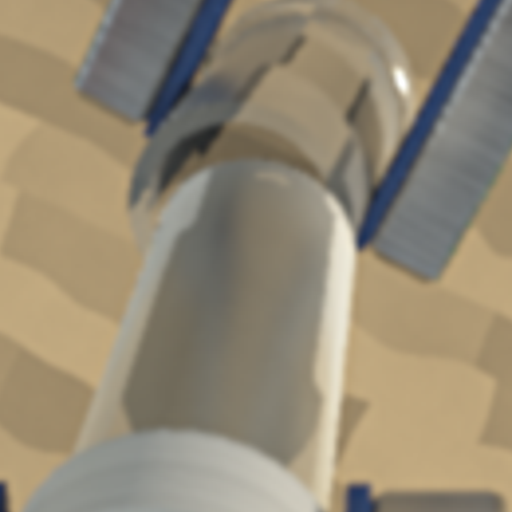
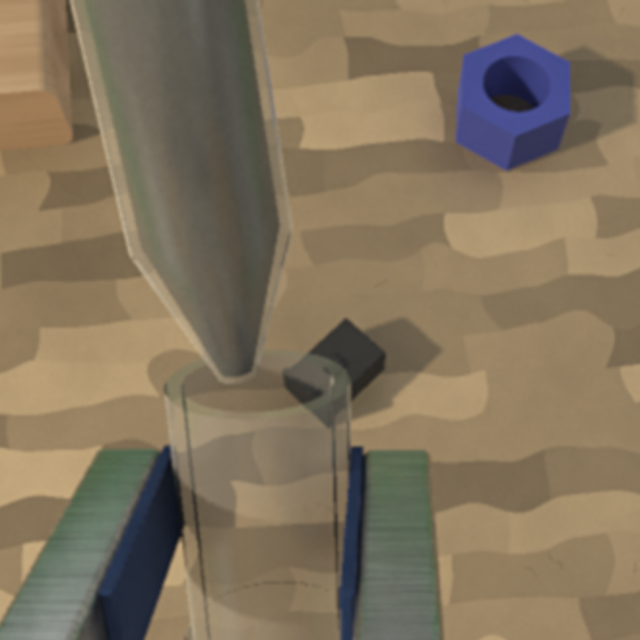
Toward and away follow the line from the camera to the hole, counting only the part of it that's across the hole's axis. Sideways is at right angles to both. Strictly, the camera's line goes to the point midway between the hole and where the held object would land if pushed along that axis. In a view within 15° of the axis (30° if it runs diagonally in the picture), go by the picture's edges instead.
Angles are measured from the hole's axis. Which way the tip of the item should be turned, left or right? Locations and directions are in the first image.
It should be turned to the right.
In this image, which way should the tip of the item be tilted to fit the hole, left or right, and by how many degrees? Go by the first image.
Right, 6 degrees
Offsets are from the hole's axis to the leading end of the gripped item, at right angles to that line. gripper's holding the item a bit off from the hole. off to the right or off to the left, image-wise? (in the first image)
to the right
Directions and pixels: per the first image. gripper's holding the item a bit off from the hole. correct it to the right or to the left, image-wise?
to the left
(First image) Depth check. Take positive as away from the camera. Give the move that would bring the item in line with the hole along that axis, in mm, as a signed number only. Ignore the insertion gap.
+5.2
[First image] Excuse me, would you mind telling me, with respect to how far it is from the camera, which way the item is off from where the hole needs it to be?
Too near the camera
